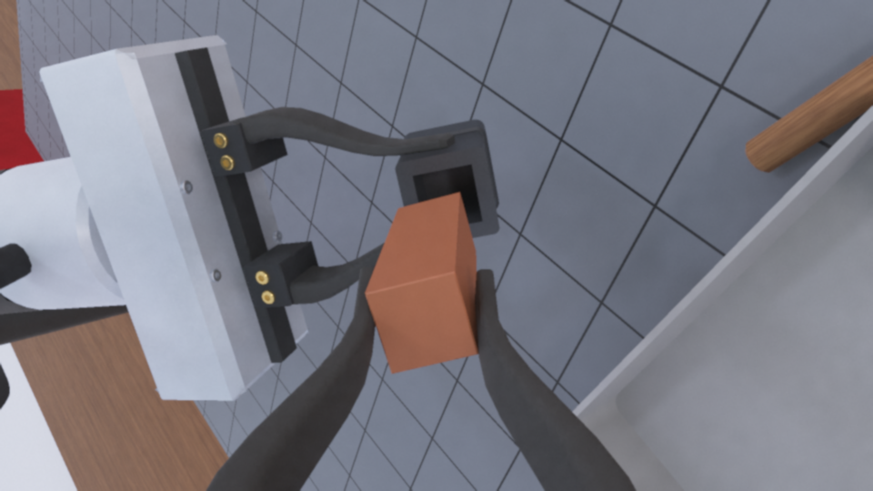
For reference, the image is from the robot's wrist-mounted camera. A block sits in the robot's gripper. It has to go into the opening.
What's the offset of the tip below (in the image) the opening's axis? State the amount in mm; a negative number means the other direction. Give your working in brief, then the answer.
Tip at (437, 229), opening at (447, 198)
Gap along the axis ≈ 22.6 mm
Pushed straight in, it lands at (439, 209)
Its miss has a component of 10.7 px toward the bottom of the picture
Scale that way ≈ 3.03 px/mm
Offset = 10.7 / 3.03 = 3.5 mm
=> 3.5
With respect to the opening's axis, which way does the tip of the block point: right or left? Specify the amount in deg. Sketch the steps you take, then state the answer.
Tip at (437, 229)
50 mm back along its center line: (427, 294)
If it were straight, that would be at (429, 295)
The difference has a component of 2.7 px left
At about 4.55 px/mm, that's 2.7 / 4.55 = 0.6 mm
Its tail end leans asin(0.6 / 50) = 1° that way, so its tip points right
=> right, 1°
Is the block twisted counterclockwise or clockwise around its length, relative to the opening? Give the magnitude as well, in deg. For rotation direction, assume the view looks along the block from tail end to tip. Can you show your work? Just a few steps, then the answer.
Across its tip, its midline runs from (407, 237) to (468, 221)
Matched to the opening, that would run from (406, 235) to (468, 223)
So it's rolled about 4° counterclockwise
=> counterclockwise, 4°
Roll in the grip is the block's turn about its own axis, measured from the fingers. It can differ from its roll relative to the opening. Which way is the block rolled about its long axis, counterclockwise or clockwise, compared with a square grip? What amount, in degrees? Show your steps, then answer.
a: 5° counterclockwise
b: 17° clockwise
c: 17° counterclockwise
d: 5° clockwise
Across its tip, its midline runs from (407, 237) to (468, 221)
Square in the fingers, that would run from (405, 228) to (469, 230)
So it's rolled about 17° counterclockwise
=> c
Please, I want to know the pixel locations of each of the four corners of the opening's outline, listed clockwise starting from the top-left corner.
(412, 175), (471, 164), (482, 221), (425, 232)
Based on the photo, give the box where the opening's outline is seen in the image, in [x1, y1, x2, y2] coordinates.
[412, 164, 482, 232]
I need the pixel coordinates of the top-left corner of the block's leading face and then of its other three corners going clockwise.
(398, 208), (459, 191), (476, 251), (415, 266)
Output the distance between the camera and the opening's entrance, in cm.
21.9 cm
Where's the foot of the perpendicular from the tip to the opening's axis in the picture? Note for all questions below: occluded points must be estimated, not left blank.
(446, 218)
